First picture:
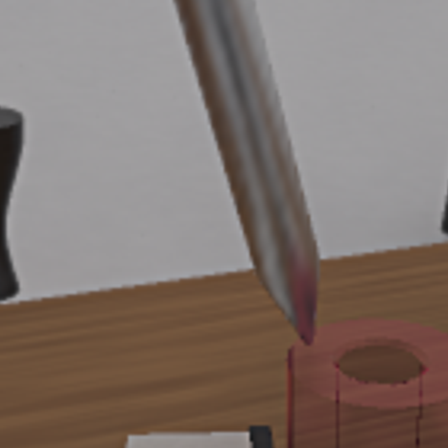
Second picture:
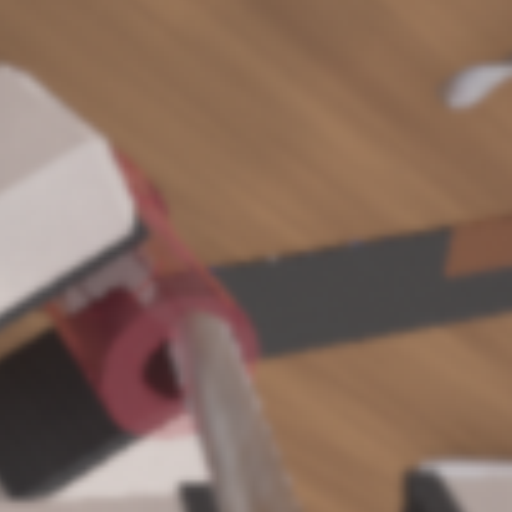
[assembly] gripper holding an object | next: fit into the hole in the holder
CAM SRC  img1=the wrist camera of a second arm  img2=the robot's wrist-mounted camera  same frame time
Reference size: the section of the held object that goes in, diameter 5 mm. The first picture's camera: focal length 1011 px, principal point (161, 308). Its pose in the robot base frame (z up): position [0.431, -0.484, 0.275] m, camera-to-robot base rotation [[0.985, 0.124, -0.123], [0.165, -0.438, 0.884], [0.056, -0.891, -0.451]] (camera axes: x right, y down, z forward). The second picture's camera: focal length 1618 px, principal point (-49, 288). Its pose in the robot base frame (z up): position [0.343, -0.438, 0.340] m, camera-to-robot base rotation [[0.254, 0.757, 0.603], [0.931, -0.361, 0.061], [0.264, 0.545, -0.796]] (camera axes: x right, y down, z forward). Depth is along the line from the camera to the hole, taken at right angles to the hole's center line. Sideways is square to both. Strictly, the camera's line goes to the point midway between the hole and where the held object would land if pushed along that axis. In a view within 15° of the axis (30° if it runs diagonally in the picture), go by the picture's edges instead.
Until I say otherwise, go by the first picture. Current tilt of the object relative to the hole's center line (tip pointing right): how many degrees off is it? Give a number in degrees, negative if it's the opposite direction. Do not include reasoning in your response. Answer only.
+12
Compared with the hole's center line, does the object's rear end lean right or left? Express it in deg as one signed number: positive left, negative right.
+12
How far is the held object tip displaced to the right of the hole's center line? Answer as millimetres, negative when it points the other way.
-5.5
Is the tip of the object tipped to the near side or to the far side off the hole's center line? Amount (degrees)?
Far side, 12°
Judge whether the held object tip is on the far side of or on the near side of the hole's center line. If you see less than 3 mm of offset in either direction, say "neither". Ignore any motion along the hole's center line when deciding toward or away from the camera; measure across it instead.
neither
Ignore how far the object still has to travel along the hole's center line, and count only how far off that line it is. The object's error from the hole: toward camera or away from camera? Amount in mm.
Away from camera, 2.0 mm.
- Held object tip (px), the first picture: (309, 342)
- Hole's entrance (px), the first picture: (380, 359)
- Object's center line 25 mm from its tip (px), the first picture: (229, 55)
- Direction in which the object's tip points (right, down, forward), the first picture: [0.29, 0.78, 0.55]
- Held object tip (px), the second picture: (190, 310)
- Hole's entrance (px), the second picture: (181, 369)
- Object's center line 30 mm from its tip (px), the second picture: (243, 466)
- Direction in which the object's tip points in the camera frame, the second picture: [0.02, -0.34, 0.94]
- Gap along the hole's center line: 0.3 mm
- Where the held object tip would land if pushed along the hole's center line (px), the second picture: (189, 309)
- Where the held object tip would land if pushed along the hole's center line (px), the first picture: (309, 345)
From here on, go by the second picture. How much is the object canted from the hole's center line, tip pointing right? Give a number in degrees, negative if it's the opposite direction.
+7
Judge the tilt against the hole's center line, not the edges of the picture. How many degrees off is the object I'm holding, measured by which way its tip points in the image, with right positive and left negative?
7°
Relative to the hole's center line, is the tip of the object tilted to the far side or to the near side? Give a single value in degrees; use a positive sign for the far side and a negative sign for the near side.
+16
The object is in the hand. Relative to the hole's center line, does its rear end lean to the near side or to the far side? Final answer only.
Near side
